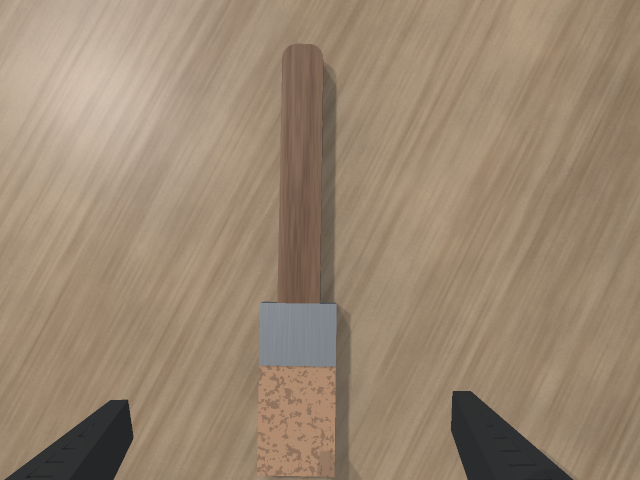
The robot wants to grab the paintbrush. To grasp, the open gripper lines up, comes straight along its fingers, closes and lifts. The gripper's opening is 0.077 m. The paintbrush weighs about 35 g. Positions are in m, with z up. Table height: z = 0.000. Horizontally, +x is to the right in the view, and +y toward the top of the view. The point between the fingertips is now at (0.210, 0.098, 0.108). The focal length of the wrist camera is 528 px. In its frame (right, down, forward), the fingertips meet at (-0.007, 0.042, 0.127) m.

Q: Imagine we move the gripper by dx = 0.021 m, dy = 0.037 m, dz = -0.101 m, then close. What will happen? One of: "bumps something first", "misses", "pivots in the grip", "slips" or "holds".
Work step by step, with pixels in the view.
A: Open fingertips: (267, 273) and (444, 267)
Their height above the table: 0.007 m
Way in: clear.
The fingers overlap it by 0.008 m from their tips.
Width at the pads: 0.017 m
Once gripped, the pads press on it head-on.
Weight: about 35 g
Center of mass: (299, 282)
The pads can hold that.
Answer: holds

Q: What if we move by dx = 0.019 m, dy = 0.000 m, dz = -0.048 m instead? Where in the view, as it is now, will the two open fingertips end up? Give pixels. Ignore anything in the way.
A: (241, 381) and (475, 375)

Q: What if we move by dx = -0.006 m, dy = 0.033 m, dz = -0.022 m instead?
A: (141, 281) and (410, 273)
